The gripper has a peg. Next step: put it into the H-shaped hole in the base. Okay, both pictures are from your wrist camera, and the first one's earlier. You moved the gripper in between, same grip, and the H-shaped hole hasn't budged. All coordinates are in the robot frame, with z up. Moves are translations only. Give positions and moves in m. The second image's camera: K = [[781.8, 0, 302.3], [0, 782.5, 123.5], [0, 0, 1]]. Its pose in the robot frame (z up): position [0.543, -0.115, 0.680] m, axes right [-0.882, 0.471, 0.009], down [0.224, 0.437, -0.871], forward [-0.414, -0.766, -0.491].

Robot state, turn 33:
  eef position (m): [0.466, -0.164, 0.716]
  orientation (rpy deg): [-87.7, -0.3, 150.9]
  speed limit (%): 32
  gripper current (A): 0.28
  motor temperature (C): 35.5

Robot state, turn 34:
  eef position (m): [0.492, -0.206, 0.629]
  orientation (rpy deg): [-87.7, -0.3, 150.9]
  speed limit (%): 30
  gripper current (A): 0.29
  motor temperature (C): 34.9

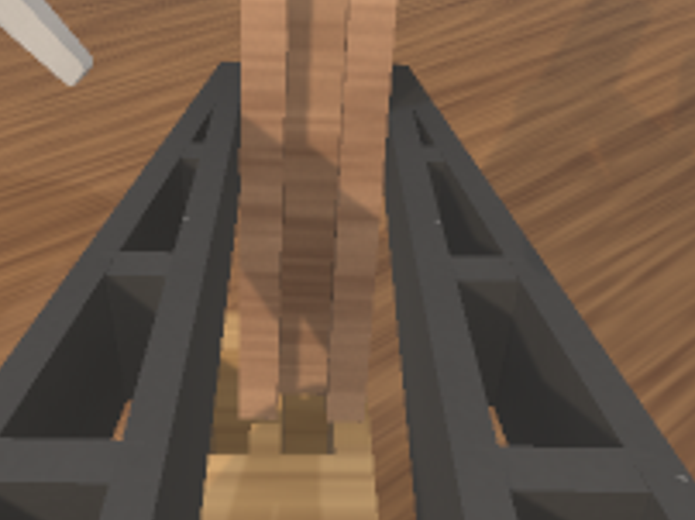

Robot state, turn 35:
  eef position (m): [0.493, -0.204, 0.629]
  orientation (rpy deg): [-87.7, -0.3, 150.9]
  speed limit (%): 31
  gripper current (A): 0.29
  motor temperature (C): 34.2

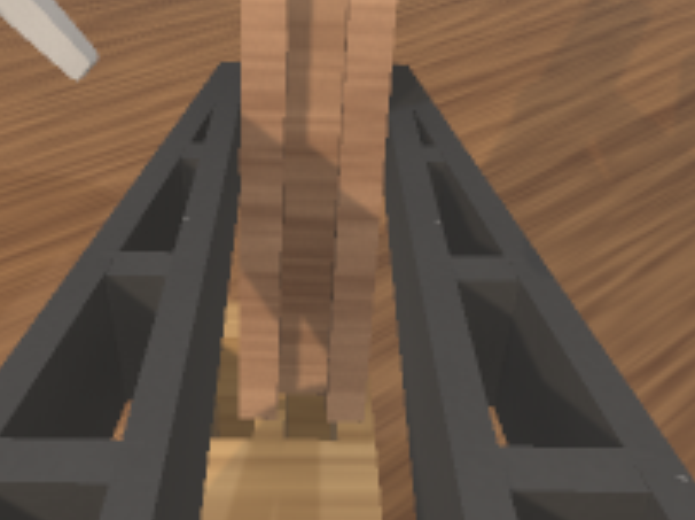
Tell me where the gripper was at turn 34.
[0.492, -0.206, 0.629]
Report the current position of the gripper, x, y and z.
[0.493, -0.204, 0.629]
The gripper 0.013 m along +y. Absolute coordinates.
[0.493, -0.191, 0.629]
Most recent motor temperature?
34.2 C
